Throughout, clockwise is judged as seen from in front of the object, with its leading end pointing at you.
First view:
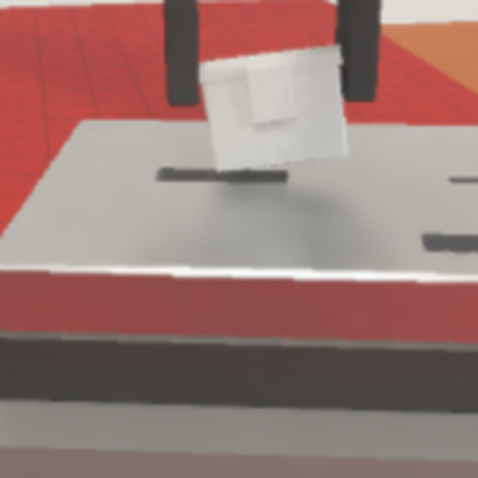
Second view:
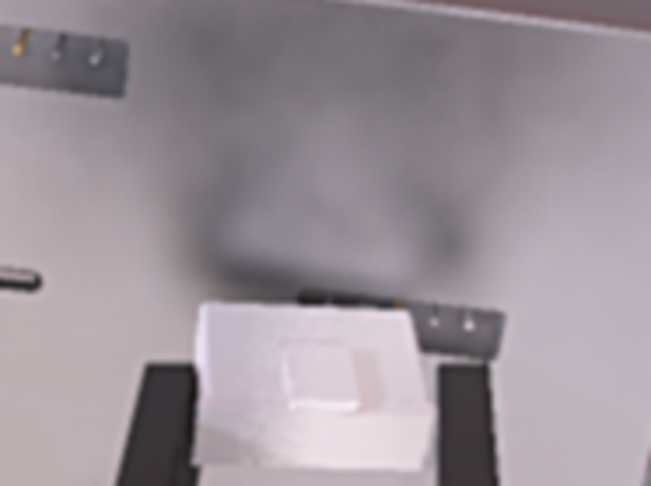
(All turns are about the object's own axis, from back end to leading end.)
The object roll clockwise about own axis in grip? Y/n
no
